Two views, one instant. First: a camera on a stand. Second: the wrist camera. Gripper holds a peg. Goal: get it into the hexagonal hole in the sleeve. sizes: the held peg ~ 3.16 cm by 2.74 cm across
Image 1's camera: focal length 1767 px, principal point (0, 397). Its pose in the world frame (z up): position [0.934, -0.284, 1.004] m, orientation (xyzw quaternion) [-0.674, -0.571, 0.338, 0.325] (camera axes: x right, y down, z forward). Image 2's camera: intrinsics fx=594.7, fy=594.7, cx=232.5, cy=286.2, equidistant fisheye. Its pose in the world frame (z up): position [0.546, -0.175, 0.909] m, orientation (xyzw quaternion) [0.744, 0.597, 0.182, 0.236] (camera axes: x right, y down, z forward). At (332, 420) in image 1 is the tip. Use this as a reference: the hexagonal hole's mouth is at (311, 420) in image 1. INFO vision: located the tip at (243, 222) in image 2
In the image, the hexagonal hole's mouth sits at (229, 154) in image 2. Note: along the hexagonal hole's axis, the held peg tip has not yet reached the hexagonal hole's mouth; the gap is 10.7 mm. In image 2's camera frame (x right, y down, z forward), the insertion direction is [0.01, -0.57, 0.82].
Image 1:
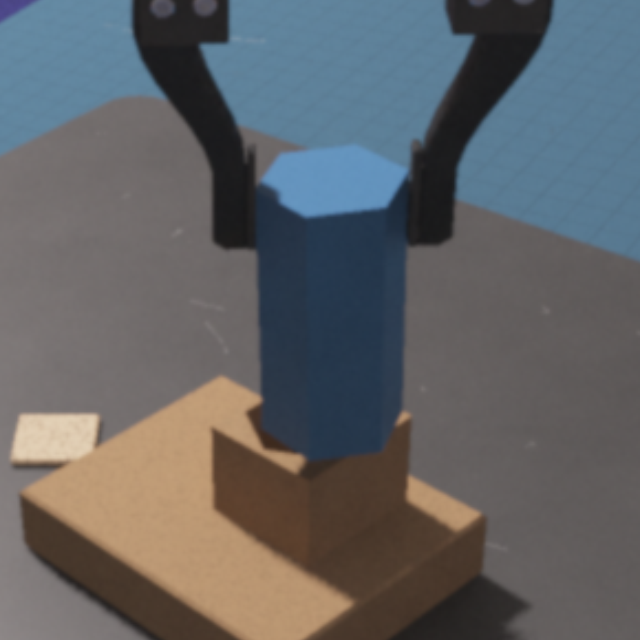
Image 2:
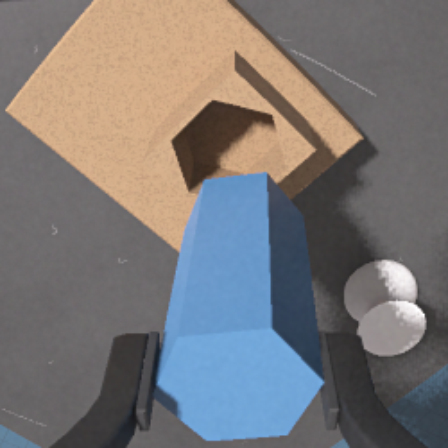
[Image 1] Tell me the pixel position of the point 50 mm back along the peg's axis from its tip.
(331, 225)
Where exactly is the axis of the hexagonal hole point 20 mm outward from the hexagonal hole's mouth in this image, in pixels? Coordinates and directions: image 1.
(312, 349)
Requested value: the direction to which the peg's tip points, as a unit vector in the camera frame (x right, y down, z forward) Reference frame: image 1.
[0.11, 0.81, 0.57]
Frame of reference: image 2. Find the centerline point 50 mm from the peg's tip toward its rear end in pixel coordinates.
(238, 350)
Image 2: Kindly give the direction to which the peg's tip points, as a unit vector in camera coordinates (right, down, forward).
[0.03, -0.58, 0.81]
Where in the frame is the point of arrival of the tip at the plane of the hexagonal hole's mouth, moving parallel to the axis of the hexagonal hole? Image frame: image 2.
(243, 204)
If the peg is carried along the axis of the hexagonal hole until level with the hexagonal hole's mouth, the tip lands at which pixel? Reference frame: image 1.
(331, 458)
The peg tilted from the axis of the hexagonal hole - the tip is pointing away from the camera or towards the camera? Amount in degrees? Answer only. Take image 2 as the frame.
towards, 1°
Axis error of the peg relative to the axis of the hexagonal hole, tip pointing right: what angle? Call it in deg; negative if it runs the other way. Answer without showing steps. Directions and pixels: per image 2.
1
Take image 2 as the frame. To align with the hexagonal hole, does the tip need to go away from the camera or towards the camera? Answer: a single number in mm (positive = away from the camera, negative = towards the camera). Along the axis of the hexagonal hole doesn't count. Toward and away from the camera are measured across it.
-15
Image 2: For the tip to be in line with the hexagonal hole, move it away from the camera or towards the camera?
towards
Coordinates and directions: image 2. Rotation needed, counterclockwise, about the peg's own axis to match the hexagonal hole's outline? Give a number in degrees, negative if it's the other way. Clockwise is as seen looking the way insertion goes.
-23
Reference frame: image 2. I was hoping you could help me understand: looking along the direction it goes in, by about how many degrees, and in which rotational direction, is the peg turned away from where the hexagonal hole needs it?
23° counterclockwise
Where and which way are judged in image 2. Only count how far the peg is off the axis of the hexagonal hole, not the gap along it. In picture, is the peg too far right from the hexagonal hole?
Yes
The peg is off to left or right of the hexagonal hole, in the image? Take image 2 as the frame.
Right
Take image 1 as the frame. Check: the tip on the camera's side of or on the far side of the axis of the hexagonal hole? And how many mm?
camera's side, 15 mm
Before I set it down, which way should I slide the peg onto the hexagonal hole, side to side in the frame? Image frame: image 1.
Left
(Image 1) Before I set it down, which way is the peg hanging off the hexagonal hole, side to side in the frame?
Right
